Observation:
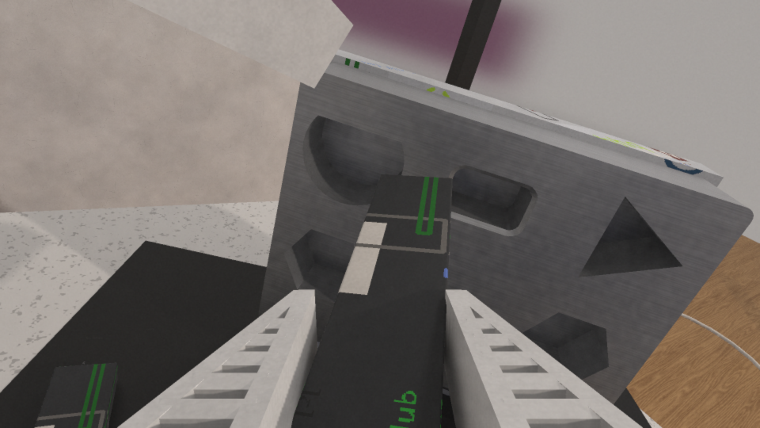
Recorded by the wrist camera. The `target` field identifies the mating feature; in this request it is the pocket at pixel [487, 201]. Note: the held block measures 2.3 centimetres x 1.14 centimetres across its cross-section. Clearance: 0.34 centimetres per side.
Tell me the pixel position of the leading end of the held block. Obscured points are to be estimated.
(416, 190)
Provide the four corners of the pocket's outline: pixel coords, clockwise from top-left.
(457, 167), (536, 192), (515, 234), (441, 210)
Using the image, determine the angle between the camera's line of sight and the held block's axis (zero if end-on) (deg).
29.0
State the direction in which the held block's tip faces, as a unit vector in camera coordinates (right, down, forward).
[0.16, -0.52, 0.84]
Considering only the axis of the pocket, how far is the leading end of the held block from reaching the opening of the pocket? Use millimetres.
22.0 mm
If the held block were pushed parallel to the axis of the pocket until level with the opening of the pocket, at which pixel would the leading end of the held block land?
(422, 169)
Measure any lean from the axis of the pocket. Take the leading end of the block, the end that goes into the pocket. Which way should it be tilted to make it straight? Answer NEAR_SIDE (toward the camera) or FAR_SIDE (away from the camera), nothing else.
FAR_SIDE
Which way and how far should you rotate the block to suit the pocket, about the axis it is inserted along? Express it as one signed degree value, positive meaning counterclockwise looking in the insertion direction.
-15.2°
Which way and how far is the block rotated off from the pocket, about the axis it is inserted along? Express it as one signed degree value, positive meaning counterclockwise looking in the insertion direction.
+15.2°
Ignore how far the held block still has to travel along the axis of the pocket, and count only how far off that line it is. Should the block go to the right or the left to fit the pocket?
It should go to the right.
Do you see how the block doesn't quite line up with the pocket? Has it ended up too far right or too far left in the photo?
It's ended up too far left.
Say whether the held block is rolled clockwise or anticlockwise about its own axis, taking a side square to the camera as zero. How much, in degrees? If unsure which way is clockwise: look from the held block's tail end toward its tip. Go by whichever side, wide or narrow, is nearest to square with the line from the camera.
8.2° anticlockwise
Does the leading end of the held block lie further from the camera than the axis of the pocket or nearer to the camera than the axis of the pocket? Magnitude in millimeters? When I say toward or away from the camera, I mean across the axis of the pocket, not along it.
10.5 mm nearer
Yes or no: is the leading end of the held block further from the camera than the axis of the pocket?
no
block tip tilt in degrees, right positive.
-1.5
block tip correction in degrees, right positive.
1.5
